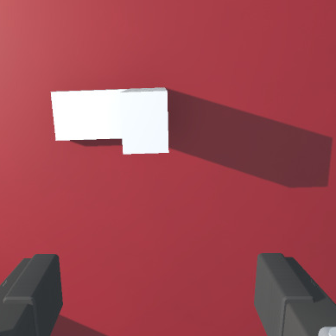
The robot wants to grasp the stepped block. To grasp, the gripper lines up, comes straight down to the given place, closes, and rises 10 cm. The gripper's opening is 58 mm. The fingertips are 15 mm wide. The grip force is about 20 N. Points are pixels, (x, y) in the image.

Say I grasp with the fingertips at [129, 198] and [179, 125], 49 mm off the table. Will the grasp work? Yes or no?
No
